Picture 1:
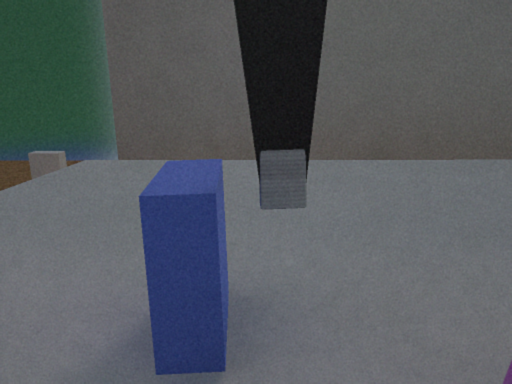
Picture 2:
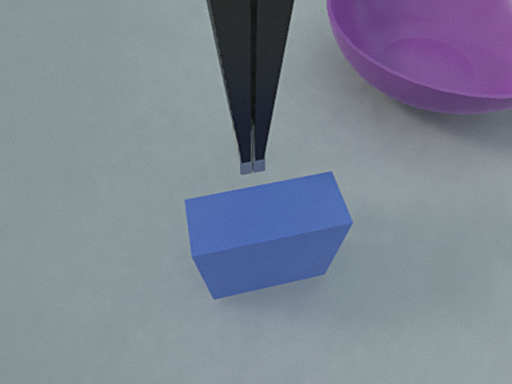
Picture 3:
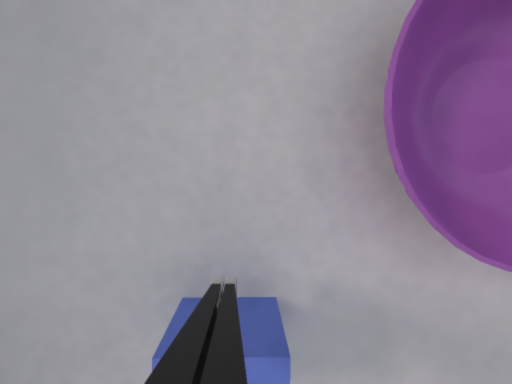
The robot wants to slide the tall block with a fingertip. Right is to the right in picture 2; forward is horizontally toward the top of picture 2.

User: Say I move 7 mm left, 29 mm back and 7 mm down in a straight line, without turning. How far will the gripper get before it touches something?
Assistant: About 18 mm
